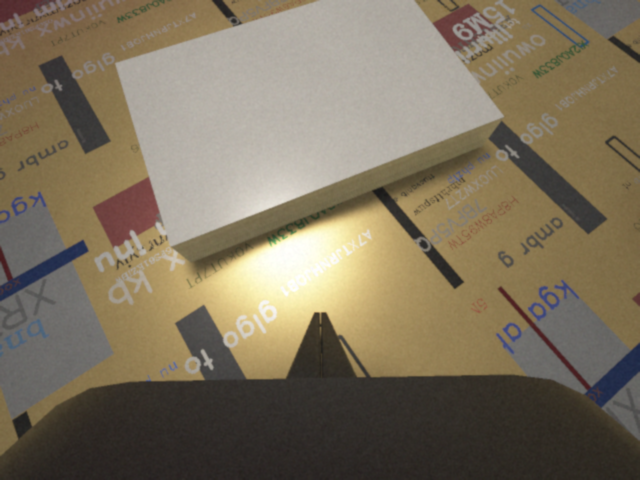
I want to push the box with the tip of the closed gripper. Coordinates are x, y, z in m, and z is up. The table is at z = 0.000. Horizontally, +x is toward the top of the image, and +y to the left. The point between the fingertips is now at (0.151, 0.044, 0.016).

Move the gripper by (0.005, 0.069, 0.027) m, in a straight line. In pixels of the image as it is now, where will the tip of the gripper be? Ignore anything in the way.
(141, 296)

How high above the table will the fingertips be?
0.042 m

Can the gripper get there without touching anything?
Yes

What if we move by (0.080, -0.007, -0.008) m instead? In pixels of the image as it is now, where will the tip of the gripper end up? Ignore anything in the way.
(332, 174)
